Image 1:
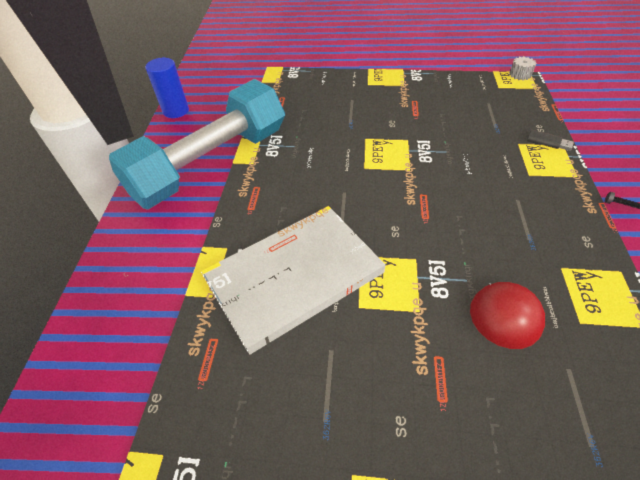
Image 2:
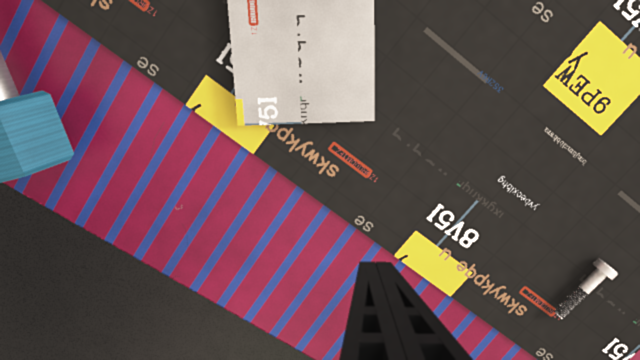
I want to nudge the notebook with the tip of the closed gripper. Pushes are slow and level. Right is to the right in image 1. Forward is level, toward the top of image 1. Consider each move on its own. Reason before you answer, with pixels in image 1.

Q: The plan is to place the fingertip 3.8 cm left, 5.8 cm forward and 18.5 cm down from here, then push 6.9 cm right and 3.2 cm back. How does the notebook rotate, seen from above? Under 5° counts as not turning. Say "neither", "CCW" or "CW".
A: Center of mass: (293, 271)
Path: (187, 276) to (264, 308)
Looking along the push, its line passes 4.1 cm right of the center of mass.
Pushing on the right turns it counterclockwise.
Answer: CCW

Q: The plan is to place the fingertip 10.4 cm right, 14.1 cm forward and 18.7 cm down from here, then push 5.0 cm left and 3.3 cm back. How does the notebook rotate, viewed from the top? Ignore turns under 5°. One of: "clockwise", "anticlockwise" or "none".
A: Center of mass: (293, 271)
Path: (349, 204) to (297, 231)
Looking along the push, its line passes 3.8 cm right of the center of mass.
Pushing on the right turns it counterclockwise.
Answer: anticlockwise

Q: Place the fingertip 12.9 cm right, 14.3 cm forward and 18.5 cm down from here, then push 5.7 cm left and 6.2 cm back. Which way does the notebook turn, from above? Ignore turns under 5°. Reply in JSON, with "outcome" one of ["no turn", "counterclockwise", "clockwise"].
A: Center of mass: (293, 271)
Path: (375, 201) to (316, 252)
Looking along the push, its line passes 0.2 cm left of the center of mass.
That leaves almost no lever to turn it.
Answer: {"outcome": "no turn"}

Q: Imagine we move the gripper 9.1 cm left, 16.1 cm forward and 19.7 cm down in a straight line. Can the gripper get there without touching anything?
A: Path of the gripper's tip: (118, 135) to (161, 201)
Height above the table: 19.1 cm to -0.6 cm
After 22.8 cm, a finger hits the dumbbell at (150, 194).
Answer: No.

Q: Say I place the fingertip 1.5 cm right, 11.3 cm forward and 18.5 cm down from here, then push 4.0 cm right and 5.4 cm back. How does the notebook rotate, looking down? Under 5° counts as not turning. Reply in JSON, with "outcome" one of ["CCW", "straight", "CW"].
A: Center of mass: (293, 271)
Path: (255, 226) to (296, 273)
Looking along the push, its line passes 0.1 cm left of the center of mass.
That leaves almost no lever to turn it.
Answer: {"outcome": "straight"}
